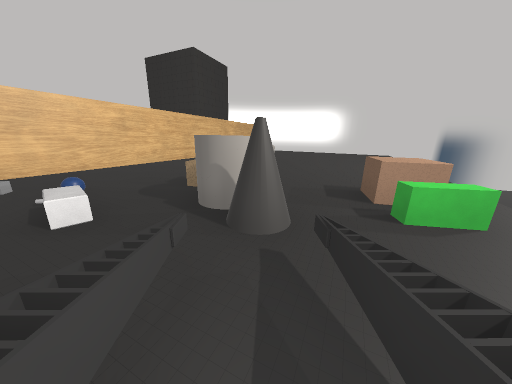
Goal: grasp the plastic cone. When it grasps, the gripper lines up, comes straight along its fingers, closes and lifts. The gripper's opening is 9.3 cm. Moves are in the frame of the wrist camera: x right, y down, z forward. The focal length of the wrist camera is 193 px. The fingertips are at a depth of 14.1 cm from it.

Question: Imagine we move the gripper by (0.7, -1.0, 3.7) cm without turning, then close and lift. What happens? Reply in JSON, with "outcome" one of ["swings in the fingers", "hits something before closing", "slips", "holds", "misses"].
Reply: {"outcome": "misses"}
